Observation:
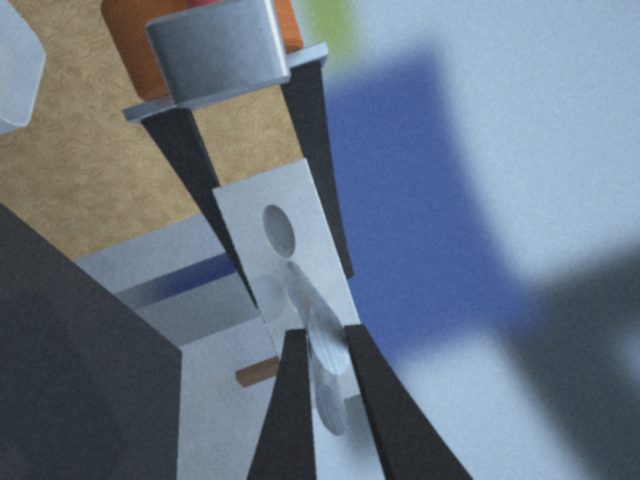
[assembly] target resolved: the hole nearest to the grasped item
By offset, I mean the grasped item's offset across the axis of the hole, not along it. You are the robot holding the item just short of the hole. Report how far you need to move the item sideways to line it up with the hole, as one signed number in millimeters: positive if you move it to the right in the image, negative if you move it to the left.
+2.4 mm
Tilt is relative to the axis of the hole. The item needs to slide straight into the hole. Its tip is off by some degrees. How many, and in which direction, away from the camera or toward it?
3 degrees, away from the camera.
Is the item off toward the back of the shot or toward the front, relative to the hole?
Toward the front
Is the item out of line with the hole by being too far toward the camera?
Yes
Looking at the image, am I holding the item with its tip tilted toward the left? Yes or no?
Yes
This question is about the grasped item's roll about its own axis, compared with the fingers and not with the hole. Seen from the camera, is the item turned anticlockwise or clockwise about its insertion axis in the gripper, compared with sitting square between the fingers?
Anticlockwise
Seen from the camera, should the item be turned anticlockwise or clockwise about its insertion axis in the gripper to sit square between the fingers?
Clockwise
